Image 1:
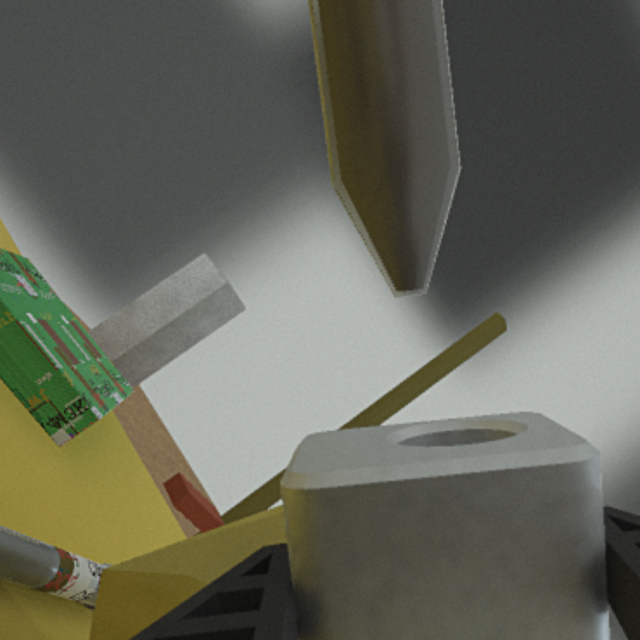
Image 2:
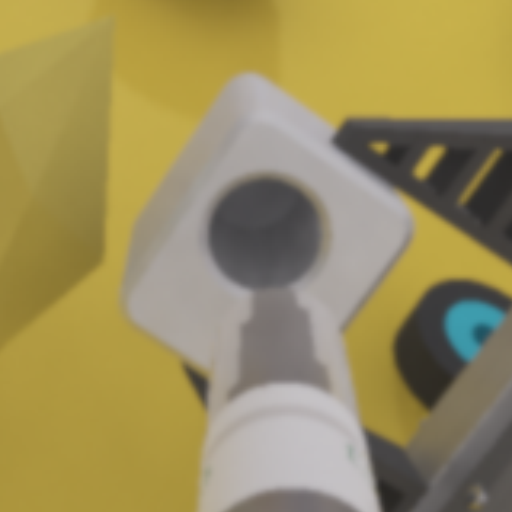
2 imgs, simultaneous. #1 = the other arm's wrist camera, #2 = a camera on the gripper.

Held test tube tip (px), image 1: x=410, y=295
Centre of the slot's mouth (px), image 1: x=456, y=431
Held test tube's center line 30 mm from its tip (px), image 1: x=384, y=78
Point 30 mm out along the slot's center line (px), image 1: x=440, y=234
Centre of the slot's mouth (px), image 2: x=265, y=237
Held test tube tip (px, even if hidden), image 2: x=276, y=316
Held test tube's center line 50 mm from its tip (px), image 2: x=283, y=440
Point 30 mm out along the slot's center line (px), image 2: x=276, y=285
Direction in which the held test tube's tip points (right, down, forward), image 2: [0.03, -0.38, 0.92]
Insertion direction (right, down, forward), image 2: [-0.01, -0.37, 0.93]
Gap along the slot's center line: 21.3 mm
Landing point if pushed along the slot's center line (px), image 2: x=268, y=280
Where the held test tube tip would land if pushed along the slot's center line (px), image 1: x=423, y=440
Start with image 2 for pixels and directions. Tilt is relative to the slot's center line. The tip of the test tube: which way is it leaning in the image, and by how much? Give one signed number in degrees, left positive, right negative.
-2°
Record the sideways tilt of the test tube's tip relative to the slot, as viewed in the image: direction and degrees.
Right, 2°
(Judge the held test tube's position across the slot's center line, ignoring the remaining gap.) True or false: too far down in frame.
True
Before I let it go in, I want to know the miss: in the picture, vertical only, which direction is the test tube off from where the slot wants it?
Down
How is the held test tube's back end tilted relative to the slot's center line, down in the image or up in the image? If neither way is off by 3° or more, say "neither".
neither
